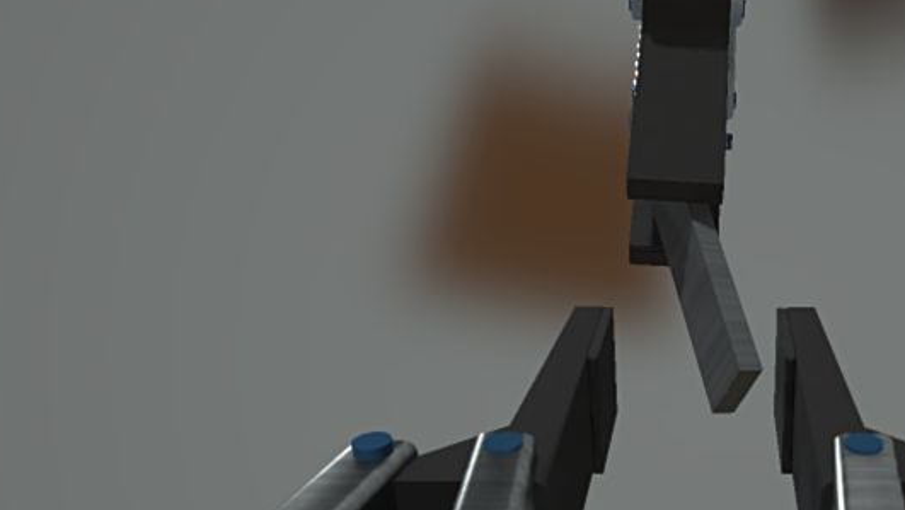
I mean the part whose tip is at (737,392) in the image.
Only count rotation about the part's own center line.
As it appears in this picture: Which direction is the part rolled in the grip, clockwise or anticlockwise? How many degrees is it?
Clockwise, 18°
